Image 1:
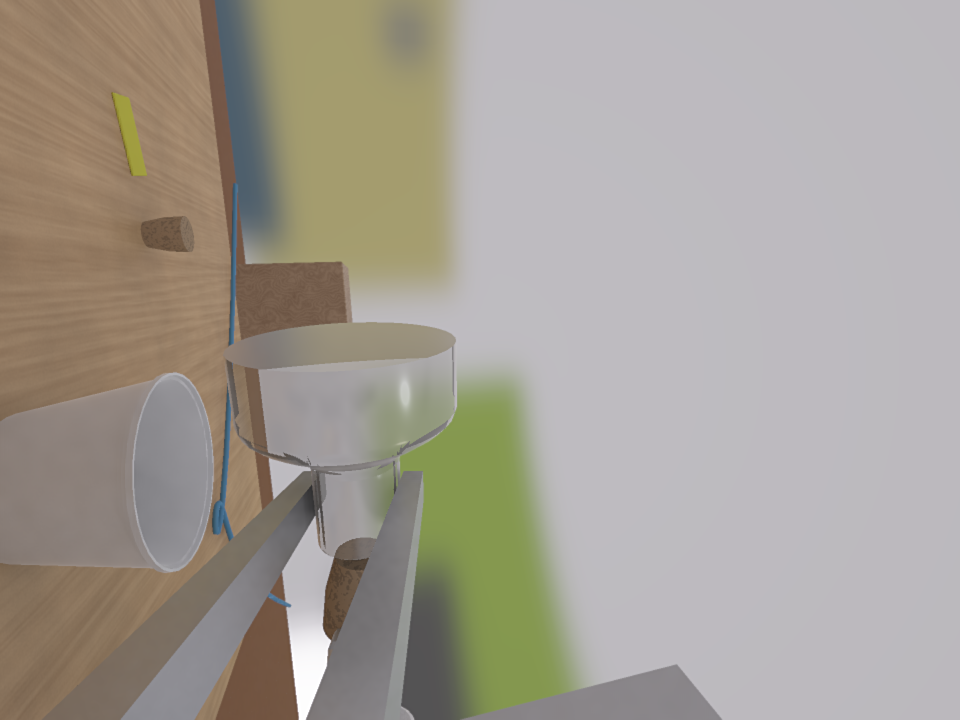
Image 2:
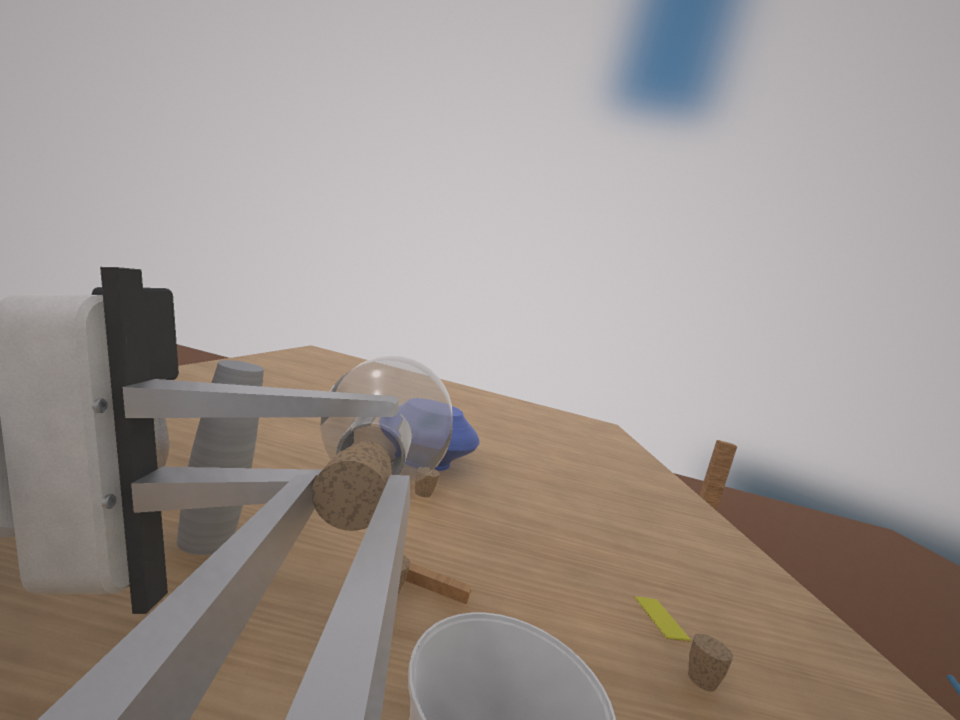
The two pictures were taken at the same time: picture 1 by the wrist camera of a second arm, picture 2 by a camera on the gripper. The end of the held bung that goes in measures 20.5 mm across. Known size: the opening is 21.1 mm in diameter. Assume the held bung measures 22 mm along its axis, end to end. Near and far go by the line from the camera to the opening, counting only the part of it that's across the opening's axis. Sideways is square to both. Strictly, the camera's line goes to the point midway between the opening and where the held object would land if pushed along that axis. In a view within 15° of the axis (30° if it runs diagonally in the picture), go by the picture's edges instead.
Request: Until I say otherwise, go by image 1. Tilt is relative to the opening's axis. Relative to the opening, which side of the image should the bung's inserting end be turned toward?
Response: Left
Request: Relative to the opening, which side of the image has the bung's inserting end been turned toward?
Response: Right
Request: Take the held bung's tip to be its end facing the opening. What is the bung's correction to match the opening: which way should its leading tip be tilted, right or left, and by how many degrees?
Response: Left, 5 degrees
